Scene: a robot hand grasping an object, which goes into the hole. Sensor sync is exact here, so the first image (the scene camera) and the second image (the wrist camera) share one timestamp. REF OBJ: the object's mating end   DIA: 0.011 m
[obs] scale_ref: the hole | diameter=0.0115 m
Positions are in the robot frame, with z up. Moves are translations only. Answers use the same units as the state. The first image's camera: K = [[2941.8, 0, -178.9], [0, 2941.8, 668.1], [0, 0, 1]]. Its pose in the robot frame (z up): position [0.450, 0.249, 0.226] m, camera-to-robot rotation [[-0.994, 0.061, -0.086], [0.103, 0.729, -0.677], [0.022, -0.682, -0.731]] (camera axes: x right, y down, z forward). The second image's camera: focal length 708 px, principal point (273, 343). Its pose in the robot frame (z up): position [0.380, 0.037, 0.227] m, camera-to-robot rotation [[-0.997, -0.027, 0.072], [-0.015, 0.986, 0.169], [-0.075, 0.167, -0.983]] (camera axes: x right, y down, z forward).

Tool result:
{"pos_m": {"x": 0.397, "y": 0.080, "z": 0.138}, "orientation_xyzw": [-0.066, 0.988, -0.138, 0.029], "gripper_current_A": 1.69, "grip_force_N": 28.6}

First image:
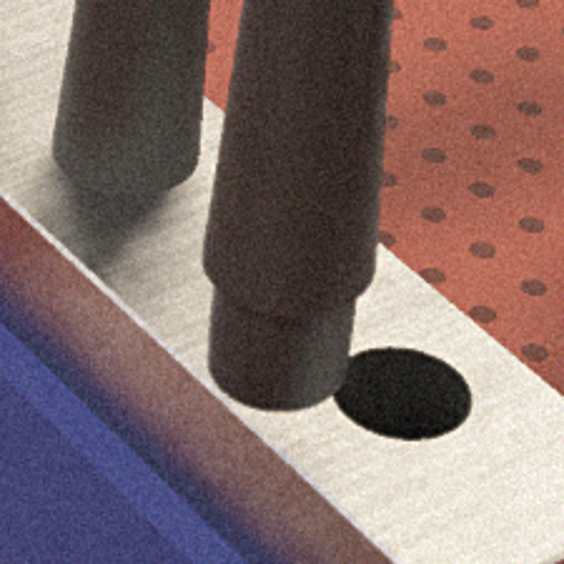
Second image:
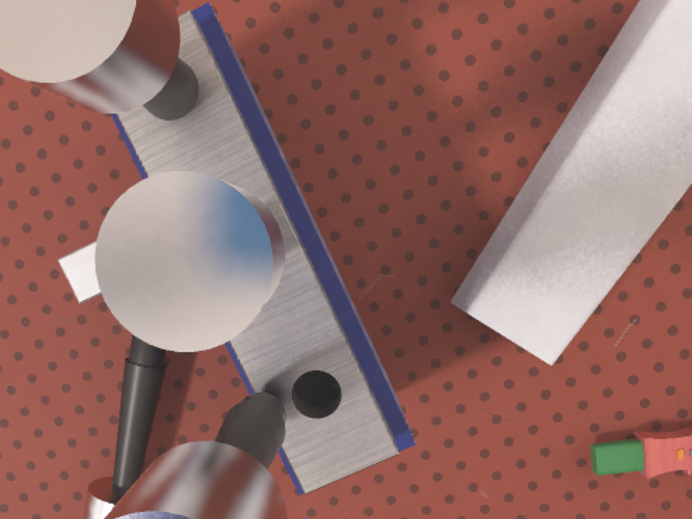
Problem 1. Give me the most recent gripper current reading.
1.69 A
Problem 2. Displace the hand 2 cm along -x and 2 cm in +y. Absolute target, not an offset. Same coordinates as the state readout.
{"x": 0.377, "y": 0.100, "z": 0.138}
